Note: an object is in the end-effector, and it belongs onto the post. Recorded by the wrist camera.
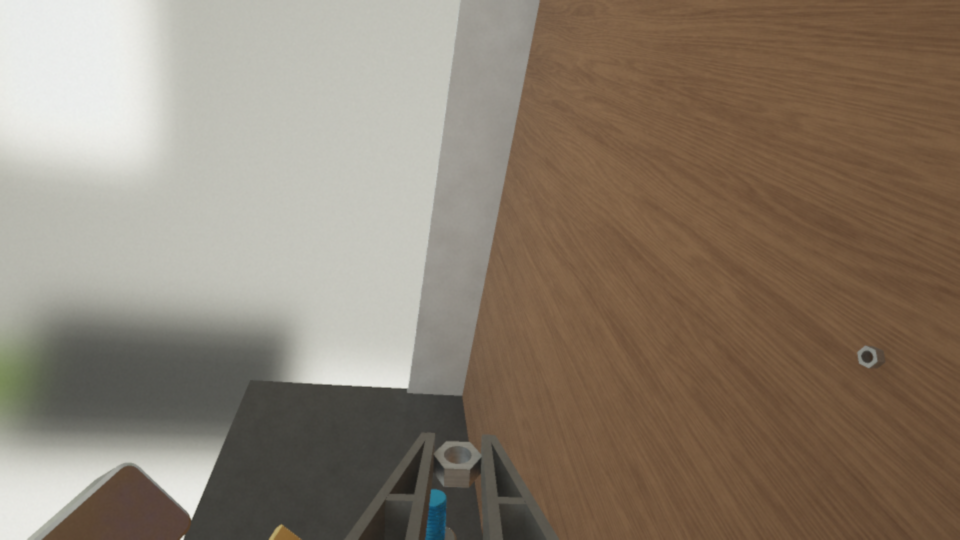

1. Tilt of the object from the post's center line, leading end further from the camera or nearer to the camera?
further

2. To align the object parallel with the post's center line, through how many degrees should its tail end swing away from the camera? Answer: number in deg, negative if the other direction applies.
5

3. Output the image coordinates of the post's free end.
[434, 496]

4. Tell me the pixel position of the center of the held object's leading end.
[456, 473]

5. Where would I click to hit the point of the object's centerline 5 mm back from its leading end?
[457, 455]

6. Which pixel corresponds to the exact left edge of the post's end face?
[421, 496]

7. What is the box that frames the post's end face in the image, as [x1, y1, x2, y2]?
[421, 489, 446, 505]

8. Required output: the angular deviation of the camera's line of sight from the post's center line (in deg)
54

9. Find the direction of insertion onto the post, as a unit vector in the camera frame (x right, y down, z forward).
[-0.05, 0.97, 0.22]

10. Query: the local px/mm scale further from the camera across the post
2.8

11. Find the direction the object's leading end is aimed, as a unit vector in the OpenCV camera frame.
[-0.05, 0.95, 0.30]

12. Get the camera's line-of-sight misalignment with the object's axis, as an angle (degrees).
51

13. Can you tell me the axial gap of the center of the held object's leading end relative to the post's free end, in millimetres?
7

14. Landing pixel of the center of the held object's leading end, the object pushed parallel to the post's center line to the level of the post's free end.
[455, 498]
